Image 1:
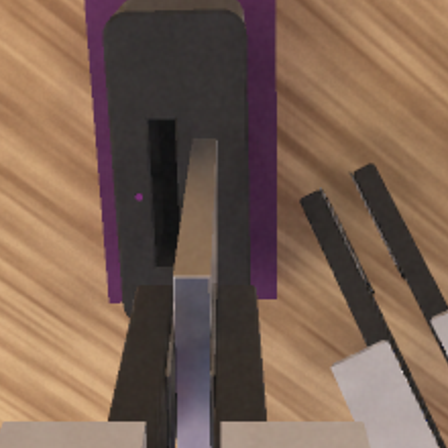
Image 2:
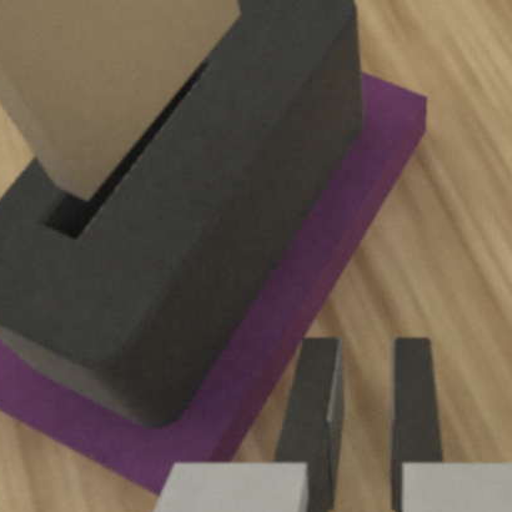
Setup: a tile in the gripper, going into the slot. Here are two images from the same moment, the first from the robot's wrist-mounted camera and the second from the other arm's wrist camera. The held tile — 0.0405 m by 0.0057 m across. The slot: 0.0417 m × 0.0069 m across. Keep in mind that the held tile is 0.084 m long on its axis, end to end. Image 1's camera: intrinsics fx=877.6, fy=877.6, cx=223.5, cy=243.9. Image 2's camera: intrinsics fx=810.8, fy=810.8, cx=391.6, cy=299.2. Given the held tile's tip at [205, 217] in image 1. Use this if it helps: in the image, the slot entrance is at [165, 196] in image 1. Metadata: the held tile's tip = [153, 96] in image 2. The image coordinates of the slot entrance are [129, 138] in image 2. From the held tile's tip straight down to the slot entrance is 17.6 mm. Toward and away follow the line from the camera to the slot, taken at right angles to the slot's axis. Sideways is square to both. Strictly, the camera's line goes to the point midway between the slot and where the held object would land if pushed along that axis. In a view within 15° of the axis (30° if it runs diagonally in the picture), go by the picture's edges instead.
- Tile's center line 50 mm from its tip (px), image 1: [199, 303]
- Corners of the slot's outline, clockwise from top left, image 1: [147, 119], [174, 119], [181, 267], [156, 267]
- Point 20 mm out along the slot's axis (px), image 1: [160, 222]
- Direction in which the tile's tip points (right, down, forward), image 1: [0.00, -0.36, 0.93]
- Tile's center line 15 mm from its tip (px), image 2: [123, 24]
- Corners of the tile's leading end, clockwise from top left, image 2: [211, 3], [240, 15], [87, 202], [56, 186]
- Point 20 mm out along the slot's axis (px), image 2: [89, 60]
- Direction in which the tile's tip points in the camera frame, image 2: [0.01, 0.43, 0.90]
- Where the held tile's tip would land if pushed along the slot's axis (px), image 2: [182, 161]
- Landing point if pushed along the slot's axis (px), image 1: [206, 195]
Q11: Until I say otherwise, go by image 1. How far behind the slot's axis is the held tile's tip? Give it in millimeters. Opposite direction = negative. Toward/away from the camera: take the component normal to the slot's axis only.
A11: -2
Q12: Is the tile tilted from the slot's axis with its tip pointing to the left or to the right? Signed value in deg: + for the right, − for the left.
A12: 0
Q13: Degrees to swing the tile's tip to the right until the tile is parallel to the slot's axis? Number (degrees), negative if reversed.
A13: 0
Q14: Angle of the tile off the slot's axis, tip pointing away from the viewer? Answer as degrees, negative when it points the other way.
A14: 1
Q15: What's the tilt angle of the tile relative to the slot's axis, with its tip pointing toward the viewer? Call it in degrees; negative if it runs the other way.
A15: -1
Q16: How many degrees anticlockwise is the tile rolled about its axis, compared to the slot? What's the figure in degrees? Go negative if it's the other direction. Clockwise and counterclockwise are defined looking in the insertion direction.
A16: -1
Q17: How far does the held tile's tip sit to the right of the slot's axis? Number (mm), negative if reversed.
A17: 11
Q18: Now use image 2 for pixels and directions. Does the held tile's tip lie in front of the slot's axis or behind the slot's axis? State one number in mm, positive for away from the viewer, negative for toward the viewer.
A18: -9
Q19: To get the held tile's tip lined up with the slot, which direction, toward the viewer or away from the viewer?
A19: Away
